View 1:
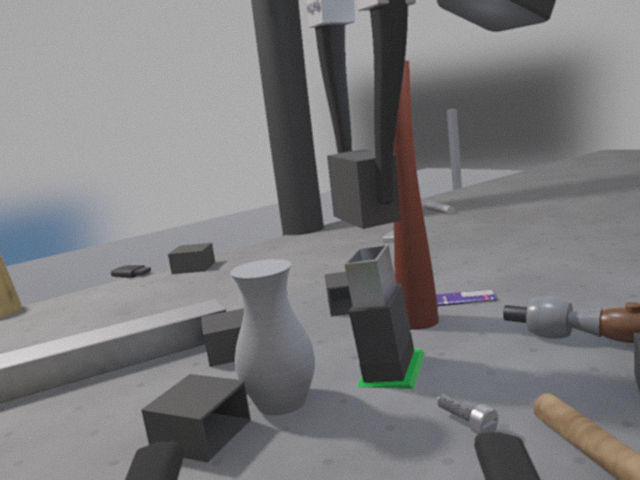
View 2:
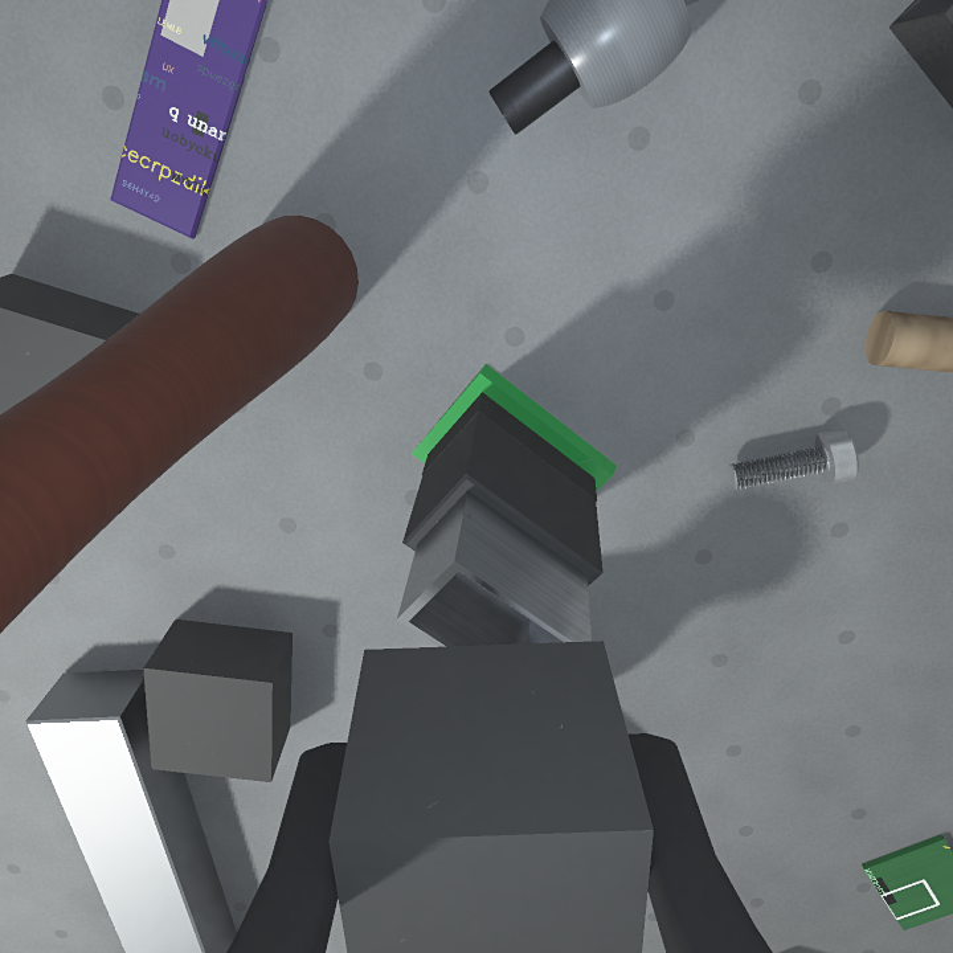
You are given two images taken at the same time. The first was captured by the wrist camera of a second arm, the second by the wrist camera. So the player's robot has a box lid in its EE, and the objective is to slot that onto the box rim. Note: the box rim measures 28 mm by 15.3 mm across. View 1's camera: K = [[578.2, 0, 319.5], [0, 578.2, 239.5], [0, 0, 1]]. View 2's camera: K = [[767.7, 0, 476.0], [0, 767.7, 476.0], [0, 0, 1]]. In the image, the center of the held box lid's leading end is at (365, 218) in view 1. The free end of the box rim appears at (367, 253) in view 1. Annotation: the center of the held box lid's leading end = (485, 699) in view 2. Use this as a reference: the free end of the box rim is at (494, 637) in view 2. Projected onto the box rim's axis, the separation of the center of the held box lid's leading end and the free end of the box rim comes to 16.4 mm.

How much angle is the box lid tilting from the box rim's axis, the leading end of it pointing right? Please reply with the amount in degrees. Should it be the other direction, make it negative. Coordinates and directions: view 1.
-6

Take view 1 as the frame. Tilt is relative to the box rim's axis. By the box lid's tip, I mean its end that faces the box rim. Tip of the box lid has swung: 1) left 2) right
1

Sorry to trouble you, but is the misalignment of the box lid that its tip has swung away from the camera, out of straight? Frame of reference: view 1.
Yes

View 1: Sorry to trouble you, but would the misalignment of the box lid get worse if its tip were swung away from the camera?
Yes

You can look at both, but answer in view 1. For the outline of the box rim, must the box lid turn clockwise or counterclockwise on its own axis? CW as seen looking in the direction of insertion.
clockwise

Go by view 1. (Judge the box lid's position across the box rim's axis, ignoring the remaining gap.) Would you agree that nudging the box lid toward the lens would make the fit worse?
No

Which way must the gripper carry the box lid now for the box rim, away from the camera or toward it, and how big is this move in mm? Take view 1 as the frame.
Toward the camera, 1.4 mm.
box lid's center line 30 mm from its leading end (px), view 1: (359, 155)
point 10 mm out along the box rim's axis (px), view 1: (363, 233)
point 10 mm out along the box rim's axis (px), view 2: (490, 682)
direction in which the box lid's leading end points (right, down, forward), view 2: [-0.02, -0.43, 0.90]
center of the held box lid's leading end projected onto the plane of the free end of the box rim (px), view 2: (493, 623)
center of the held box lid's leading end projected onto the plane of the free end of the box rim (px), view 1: (372, 252)
